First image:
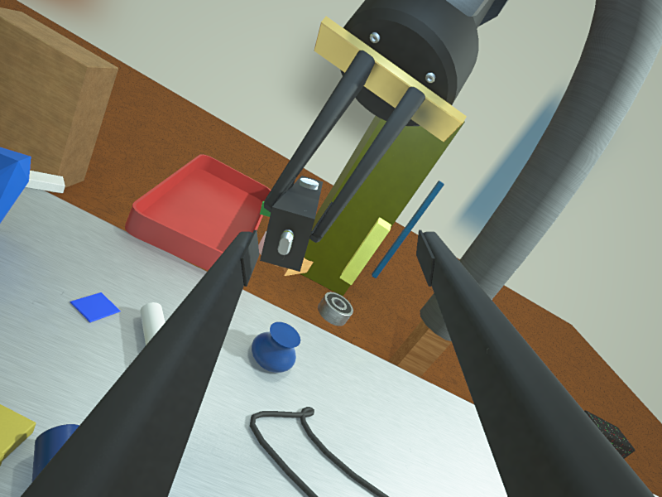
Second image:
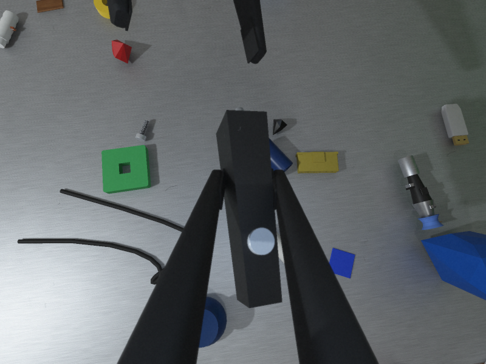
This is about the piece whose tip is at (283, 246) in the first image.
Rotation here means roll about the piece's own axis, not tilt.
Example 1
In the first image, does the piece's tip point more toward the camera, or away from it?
toward

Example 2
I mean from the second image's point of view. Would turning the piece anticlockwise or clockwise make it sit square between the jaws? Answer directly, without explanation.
anticlockwise

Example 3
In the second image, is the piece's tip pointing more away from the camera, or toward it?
away

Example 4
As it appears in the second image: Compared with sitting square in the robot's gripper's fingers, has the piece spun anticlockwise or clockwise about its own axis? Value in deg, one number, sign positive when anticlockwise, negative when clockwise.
-16

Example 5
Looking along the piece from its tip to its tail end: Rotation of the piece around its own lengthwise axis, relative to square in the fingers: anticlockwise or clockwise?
anticlockwise

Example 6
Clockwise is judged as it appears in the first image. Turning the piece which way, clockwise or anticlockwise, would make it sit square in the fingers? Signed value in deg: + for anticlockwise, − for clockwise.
-16
